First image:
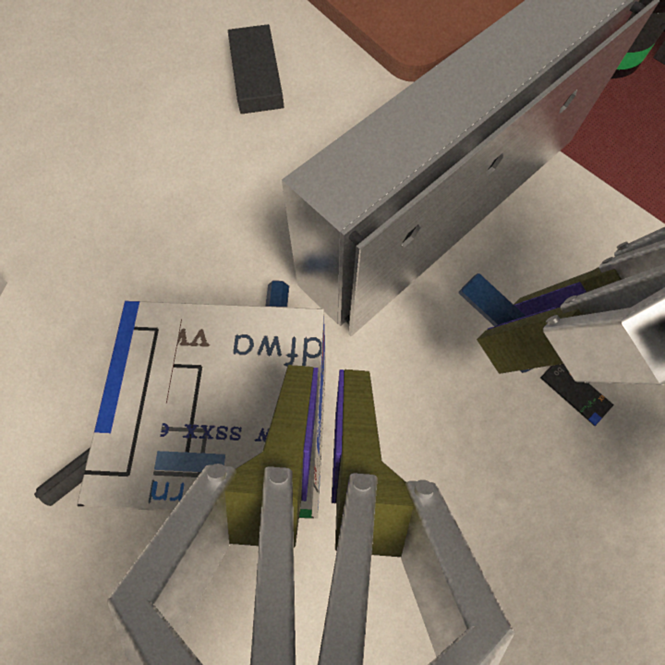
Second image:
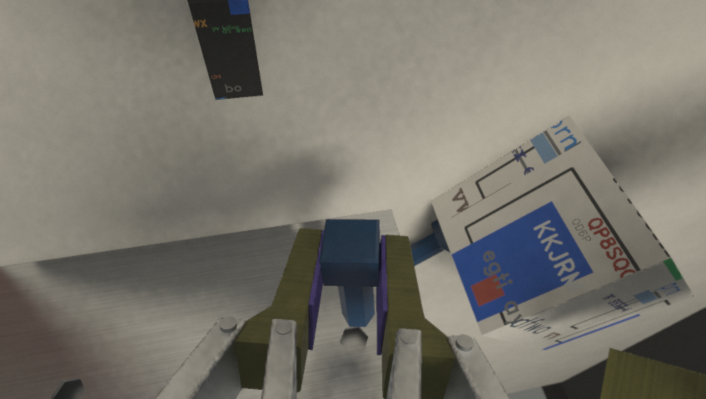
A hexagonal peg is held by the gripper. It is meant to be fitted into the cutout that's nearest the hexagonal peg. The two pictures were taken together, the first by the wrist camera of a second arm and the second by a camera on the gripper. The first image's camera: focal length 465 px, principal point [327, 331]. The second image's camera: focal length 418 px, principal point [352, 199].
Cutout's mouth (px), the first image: [411, 236]
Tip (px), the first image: [468, 282]
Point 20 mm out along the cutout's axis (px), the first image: [440, 260]
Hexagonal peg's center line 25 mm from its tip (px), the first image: [506, 317]
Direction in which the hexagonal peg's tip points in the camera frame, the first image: [-0.72, -0.69, 0.08]
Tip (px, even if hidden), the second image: [358, 314]
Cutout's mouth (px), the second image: [354, 339]
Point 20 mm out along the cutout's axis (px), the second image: [355, 325]
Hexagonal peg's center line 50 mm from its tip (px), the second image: [350, 238]
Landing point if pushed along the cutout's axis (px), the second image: [354, 341]
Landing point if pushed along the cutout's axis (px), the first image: [411, 234]
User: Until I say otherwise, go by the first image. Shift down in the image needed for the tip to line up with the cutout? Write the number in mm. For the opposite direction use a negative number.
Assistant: 0.6
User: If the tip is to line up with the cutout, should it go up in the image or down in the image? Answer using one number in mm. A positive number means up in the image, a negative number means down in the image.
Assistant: -0.6
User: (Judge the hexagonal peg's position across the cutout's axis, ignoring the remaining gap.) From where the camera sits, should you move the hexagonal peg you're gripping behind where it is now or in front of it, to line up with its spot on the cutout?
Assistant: Behind
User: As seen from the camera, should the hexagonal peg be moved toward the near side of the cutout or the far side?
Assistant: far
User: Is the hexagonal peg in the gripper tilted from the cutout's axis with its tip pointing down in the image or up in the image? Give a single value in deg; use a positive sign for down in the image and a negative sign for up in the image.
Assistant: -3
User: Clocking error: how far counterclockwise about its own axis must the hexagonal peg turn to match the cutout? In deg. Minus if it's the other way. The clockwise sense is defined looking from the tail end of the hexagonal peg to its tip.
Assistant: 15
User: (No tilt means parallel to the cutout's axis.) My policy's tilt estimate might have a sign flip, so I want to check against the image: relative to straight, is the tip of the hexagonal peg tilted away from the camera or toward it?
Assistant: The tip is tilted toward the camera.
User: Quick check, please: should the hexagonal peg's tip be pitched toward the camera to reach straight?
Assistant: No
